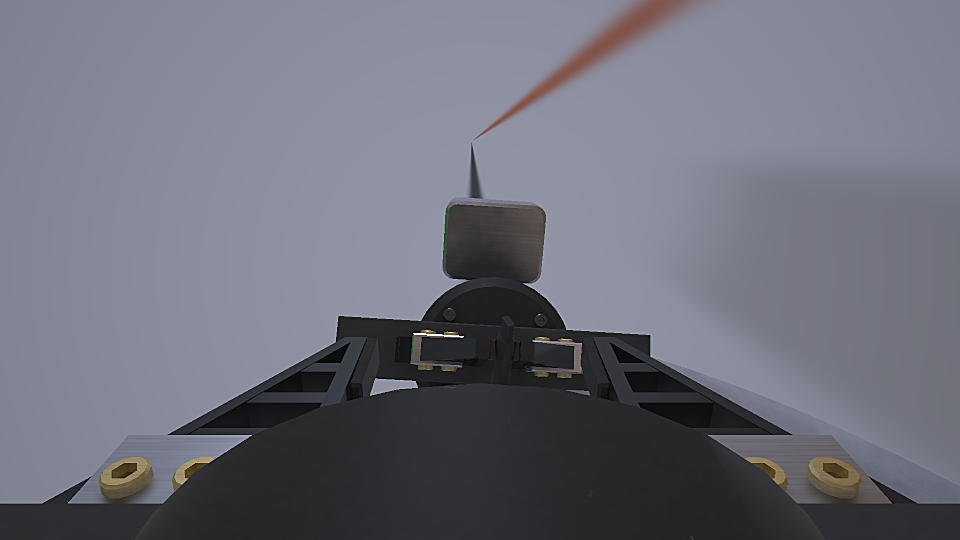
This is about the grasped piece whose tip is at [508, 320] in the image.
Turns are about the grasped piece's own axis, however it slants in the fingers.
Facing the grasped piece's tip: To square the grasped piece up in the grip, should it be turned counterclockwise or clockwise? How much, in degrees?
clockwise, 26.7 deg

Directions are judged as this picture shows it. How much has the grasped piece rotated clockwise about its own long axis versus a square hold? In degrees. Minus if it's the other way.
-26.7

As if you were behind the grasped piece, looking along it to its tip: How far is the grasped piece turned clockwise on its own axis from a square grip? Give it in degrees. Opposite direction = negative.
+26.7
